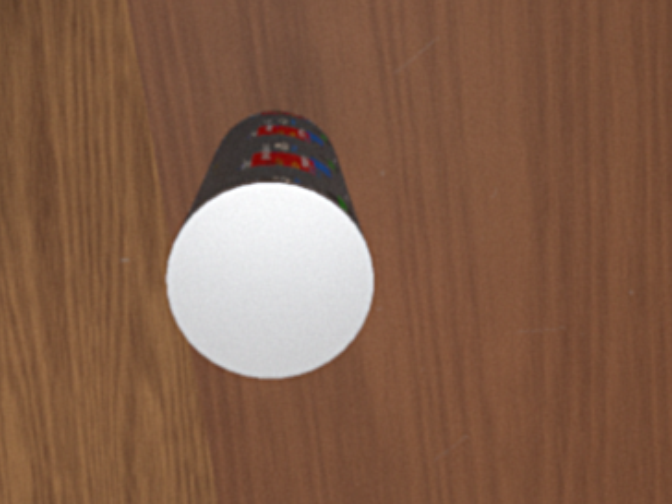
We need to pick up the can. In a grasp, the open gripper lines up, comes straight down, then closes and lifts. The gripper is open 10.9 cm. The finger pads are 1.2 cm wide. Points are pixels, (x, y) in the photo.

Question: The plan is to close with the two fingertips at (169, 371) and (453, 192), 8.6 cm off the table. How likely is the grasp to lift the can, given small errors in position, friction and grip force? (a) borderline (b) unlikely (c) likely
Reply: a
